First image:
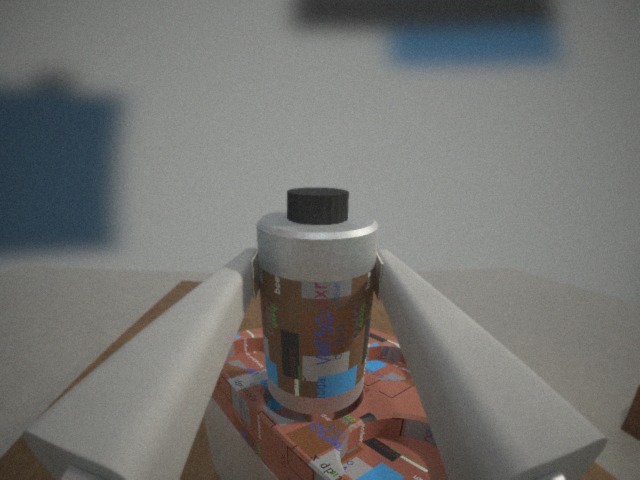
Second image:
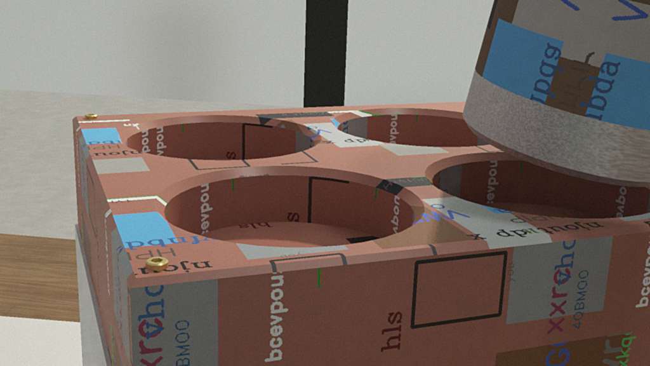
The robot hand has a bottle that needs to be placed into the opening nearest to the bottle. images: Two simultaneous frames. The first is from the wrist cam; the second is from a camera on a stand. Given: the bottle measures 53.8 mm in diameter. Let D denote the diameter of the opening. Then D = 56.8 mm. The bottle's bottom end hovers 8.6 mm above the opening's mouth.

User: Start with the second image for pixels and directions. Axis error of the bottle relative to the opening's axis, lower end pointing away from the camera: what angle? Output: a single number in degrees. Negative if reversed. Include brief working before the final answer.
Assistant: If it were straight, the bottle would be seen about 77° from end-on
It's seen about 77° from end-on
Its rear end leans 77 - 77 = 0°
Answer: 0
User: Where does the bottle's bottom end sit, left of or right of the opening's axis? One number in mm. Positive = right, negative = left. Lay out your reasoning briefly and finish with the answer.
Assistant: Lower end at (563, 147), opening at (543, 180)
Gap along the axis ≈ 8.6 mm
Pushed straight in, it lands at (559, 180)
Its miss has a component of 16.0 px right
Scale that way ≈ 4.04 px/mm
Offset = 16.0 / 4.04 = 4.0 mm
Answer: 4.0
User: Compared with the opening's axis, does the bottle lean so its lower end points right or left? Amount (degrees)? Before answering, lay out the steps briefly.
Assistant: Lower end at (563, 147)
30 mm back along its center line: (601, 31)
If it were straight, that would be at (577, 28)
The difference has a component of 24.5 px right
At about 4.31 px/mm, that's 24.5 / 4.31 = 5.7 mm
Its rear end leans asin(5.7 / 30) = 11° that way, so its lower end points left
Answer: 11° left
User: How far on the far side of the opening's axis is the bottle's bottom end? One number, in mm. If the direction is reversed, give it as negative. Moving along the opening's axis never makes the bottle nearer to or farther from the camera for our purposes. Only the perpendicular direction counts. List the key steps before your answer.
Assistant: The second image: lower end at (563, 147), opening at (543, 180)
The first image: lower end at (315, 382), opening at (311, 391)
Let g be the gap along the axis, d the offset away from the second image's camera, and s the offset to the right in the second image
s ≈ 4.0 mm
In the second image it looks 8.8 mm out along the axis: 0.97 g + 0.26 d = 8.8
In the first image it looks 1.9 mm across the axis (right is positive): 1.0 d + 0.01 s = 1.9
Solving: g = 8.6 mm, d = 1.9 mm
Answer: 1.9
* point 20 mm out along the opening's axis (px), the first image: (312, 362)
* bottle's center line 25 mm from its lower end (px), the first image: (315, 347)
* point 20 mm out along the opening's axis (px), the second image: (552, 103)
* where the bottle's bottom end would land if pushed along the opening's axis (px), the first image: (315, 394)
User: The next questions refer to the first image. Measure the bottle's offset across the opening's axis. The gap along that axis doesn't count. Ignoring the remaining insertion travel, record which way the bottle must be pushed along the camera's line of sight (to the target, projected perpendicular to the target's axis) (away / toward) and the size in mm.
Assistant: Away, 3.9 mm
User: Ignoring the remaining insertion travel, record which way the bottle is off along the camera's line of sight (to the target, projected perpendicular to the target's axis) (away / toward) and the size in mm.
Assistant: Toward, 3.9 mm
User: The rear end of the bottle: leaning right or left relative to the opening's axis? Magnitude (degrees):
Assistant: 1° left
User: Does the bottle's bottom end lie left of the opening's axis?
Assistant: no
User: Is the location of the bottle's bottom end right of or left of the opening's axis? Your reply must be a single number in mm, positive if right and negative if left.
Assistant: 2.0
